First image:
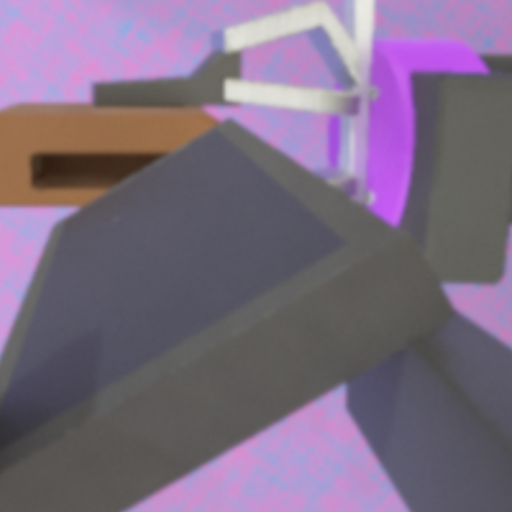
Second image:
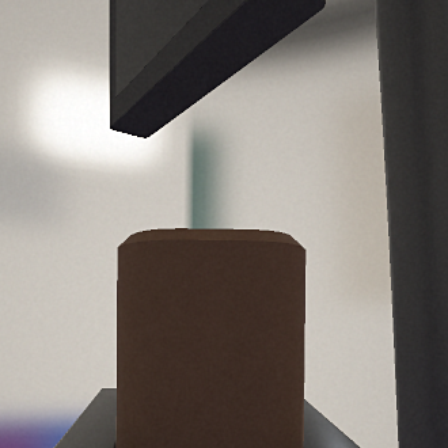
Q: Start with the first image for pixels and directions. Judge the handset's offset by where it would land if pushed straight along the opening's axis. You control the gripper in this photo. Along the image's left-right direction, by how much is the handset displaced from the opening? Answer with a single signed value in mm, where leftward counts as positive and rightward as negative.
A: -7 mm
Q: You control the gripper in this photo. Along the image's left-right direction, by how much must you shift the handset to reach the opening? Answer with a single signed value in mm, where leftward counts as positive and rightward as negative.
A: +7 mm
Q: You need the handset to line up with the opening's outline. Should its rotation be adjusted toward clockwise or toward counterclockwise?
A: It should be adjusted toward clockwise.
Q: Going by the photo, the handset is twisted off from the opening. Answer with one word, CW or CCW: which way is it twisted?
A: CCW
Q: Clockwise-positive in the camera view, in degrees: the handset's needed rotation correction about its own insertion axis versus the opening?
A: 31°
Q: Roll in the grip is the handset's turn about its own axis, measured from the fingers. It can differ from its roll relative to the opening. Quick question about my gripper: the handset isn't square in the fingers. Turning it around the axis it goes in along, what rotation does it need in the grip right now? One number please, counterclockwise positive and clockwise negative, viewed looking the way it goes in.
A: -31°
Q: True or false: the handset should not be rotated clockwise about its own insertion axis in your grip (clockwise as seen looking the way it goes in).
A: False
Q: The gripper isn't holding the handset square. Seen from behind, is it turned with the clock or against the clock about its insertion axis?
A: It's turned against the clock.
